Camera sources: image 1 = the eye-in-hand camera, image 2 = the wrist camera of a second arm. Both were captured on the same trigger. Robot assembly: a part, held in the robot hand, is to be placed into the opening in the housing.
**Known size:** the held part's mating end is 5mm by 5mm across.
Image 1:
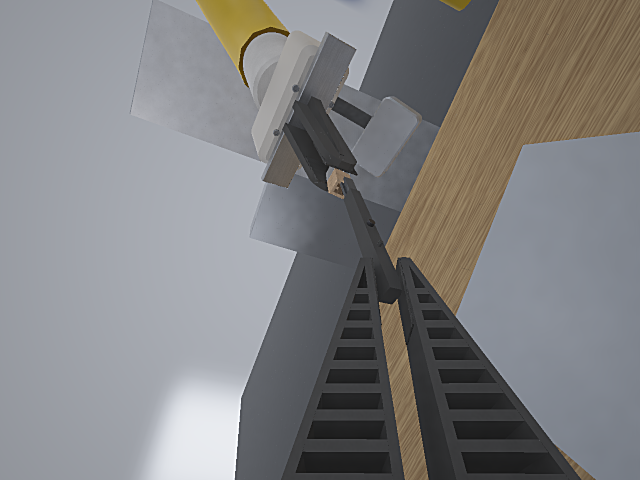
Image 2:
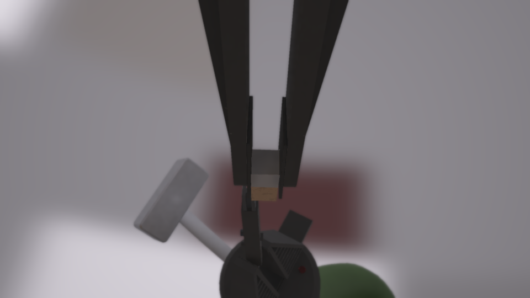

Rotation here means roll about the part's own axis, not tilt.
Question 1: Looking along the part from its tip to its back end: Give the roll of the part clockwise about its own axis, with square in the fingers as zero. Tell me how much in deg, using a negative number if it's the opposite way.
-27
